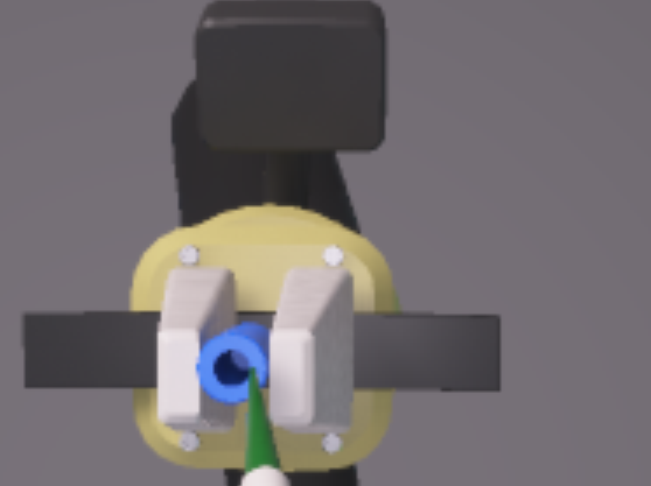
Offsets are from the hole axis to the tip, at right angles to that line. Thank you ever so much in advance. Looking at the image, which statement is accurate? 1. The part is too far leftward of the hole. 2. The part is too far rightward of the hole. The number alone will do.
2

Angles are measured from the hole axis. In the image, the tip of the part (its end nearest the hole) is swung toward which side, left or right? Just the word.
left

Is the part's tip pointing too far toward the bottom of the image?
No

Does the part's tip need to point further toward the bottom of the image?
Yes
